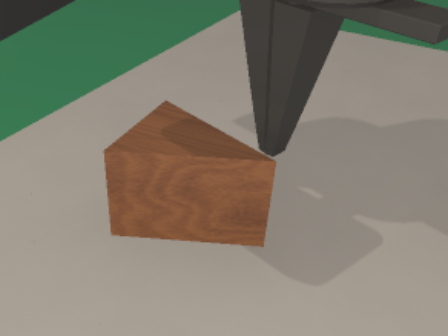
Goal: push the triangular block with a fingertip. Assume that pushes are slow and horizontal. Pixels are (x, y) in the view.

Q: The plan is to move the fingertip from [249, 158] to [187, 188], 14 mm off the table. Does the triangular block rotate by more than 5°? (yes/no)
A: no

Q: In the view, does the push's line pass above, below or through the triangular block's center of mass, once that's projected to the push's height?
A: Through it

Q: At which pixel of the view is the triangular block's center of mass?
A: [179, 178]

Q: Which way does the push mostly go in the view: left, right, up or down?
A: left
